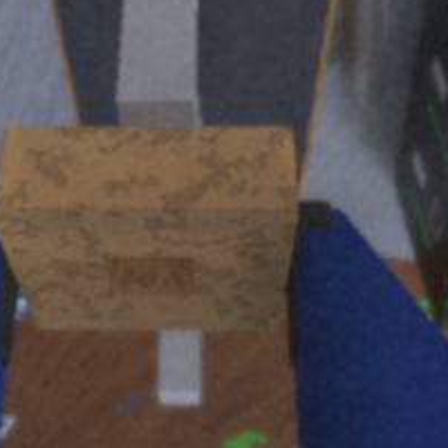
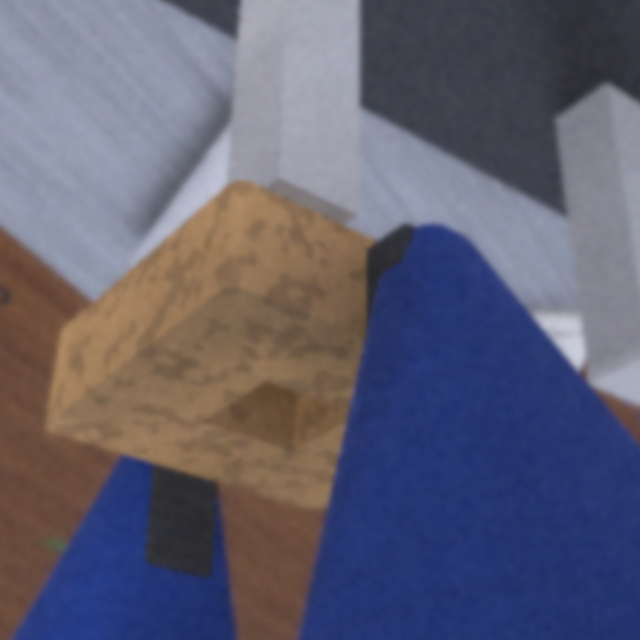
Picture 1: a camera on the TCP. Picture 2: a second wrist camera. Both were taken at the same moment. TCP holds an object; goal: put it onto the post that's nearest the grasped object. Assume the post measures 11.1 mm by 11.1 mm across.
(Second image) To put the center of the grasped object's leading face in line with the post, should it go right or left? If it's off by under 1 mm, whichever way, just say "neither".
neither

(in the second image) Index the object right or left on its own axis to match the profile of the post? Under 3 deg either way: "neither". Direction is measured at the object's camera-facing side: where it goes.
neither

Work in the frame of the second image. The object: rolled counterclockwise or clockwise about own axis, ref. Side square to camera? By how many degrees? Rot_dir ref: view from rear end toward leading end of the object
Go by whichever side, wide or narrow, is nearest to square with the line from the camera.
clockwise, 34 deg
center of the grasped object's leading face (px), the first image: x=153, y=201
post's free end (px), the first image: x=157, y=124
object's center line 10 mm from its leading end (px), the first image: x=151, y=265
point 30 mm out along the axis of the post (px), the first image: x=149, y=312
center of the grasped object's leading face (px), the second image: x=284, y=320
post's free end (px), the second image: x=290, y=219
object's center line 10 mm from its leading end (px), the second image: x=280, y=403
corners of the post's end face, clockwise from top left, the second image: x=222, y=224, x=278, y=177, x=358, y=215, x=300, y=258
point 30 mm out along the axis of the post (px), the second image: x=280, y=464
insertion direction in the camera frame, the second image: [0.01, -0.84, 0.55]
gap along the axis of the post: 1.34 cm
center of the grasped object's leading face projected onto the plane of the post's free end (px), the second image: x=288, y=219
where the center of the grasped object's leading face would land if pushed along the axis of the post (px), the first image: x=157, y=123
